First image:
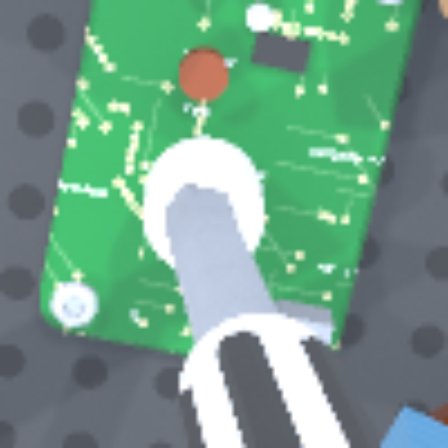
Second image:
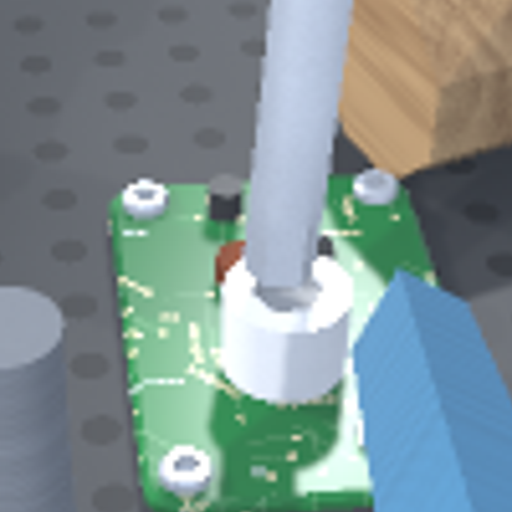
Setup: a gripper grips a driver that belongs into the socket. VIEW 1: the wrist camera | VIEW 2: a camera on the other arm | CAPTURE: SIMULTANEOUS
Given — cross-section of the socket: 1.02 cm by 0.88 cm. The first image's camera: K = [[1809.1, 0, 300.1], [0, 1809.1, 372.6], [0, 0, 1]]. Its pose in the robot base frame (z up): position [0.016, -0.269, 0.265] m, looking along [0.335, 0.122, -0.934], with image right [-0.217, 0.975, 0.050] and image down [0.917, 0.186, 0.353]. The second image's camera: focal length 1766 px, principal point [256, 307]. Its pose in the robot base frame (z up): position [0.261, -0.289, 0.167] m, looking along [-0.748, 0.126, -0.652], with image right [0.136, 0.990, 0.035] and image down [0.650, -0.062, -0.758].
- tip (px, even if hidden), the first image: [195, 214]
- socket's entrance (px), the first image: [204, 217]
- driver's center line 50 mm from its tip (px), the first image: [229, 308]
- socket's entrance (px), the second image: [288, 289]
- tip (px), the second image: [278, 272]
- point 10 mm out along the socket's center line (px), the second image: [291, 230]
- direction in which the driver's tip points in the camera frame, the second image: [-0.09, 0.80, 0.59]
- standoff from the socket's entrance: 2.3 mm
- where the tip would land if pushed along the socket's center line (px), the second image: [277, 286]
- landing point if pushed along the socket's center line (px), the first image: [195, 209]
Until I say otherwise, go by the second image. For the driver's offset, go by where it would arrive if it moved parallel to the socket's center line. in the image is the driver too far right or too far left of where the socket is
too far left
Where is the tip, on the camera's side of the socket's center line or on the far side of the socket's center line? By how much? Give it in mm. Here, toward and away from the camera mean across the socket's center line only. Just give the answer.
far side, 0.6 mm
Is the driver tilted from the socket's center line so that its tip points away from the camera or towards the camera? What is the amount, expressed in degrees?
towards, 4.7°
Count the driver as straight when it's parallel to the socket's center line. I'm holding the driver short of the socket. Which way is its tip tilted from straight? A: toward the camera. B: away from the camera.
A
